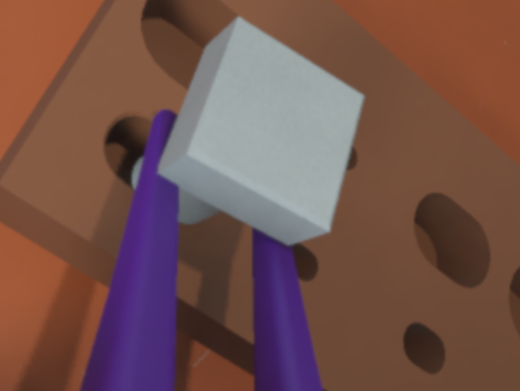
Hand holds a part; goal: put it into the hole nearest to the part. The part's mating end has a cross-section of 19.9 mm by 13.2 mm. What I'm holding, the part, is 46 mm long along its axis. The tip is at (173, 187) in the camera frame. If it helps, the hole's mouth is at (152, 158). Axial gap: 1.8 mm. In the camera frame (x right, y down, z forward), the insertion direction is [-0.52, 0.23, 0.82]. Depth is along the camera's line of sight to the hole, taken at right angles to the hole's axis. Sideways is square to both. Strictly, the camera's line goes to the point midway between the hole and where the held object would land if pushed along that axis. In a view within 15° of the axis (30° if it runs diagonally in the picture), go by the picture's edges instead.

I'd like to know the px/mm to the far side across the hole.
3.9

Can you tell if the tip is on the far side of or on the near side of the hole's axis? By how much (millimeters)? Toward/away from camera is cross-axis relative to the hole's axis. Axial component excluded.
Far side, 0.4 mm

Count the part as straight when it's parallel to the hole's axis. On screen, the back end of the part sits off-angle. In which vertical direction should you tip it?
Down

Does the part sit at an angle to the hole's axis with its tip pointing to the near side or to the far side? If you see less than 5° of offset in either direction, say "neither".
neither

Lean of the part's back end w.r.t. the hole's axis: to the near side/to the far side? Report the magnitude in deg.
Near side, 2.2°

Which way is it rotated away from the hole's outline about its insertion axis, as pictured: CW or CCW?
CCW

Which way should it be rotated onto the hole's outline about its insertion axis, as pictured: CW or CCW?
CW

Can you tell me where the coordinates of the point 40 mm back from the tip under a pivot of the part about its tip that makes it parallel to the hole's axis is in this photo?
(281, 140)

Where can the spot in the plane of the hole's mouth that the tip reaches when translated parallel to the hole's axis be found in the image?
(169, 189)

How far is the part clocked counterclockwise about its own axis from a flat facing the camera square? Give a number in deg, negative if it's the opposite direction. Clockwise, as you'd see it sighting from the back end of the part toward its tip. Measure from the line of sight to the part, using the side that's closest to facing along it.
34.9
